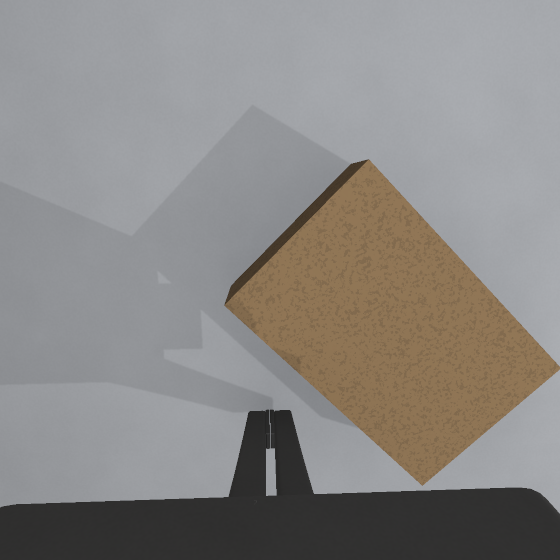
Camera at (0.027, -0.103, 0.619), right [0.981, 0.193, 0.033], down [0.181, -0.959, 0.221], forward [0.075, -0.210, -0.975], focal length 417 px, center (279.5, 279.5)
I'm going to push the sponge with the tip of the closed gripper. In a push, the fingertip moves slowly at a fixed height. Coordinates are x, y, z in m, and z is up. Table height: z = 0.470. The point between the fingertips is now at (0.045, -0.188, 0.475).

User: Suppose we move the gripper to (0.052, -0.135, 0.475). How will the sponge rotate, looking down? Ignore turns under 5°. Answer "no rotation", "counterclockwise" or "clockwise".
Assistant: clockwise

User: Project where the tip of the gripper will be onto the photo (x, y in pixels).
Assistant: (317, 288)

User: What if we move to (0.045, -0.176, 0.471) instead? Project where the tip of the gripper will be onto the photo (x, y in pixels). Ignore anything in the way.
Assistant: (275, 383)
